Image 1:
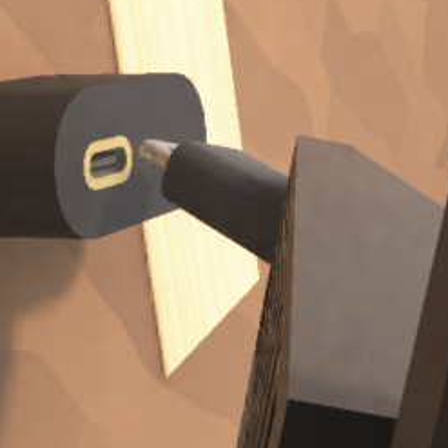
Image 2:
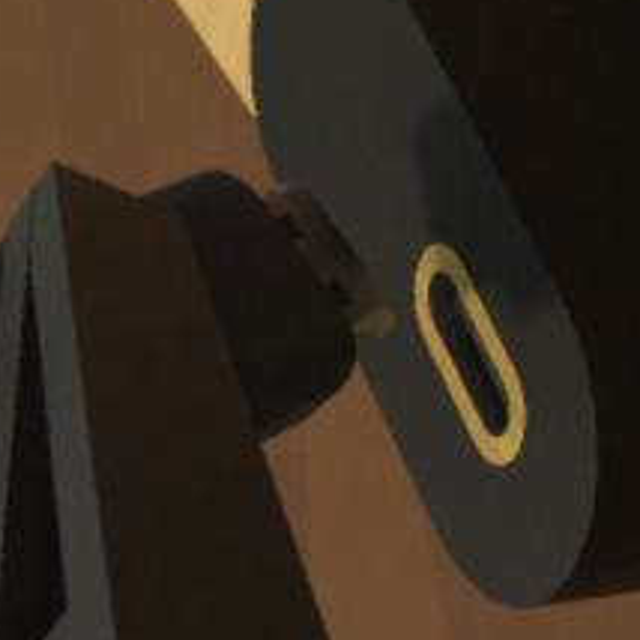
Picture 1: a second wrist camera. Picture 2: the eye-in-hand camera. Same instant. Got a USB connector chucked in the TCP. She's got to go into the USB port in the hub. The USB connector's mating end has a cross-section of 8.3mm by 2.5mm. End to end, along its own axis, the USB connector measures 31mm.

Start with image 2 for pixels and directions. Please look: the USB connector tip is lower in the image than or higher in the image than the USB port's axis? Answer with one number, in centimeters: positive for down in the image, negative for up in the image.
-0.5

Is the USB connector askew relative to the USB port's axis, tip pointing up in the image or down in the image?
Up

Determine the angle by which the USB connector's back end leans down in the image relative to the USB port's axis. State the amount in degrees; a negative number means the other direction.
11

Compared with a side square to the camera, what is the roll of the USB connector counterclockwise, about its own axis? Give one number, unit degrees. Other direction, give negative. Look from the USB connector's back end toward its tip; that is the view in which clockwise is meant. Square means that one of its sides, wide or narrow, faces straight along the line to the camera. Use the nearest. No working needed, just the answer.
14

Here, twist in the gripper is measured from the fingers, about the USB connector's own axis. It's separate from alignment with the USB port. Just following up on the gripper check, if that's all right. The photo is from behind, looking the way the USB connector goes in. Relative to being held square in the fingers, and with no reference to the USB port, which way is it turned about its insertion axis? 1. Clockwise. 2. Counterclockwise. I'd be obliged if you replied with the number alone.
1

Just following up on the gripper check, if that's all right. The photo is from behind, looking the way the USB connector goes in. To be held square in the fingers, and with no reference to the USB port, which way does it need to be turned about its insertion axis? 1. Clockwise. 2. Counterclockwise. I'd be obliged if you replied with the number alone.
2

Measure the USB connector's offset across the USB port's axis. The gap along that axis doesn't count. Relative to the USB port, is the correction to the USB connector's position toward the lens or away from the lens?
Toward the lens

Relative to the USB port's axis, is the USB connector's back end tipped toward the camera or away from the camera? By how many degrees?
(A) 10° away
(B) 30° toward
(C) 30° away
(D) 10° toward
B

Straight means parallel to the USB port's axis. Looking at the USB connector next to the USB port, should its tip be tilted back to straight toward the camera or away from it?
Its tip should be tilted back toward the camera.

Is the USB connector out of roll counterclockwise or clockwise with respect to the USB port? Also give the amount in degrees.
Clockwise, 11°
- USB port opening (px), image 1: [108, 162]
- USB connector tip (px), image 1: [165, 152]
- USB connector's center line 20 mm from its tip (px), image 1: [273, 215]
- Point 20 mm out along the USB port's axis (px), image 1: [272, 163]
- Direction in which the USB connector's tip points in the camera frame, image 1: [-0.64, -0.28, 0.72]
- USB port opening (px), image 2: [469, 352]
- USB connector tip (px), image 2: [335, 258]
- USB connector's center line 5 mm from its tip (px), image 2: [277, 285]
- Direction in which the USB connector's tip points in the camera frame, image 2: [0.57, -0.16, 0.80]
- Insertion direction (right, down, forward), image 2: [0.92, -0.05, 0.39]
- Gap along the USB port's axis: 0.4 cm
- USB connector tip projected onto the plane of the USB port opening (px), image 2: [414, 251]
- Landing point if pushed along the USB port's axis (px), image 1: [134, 152]
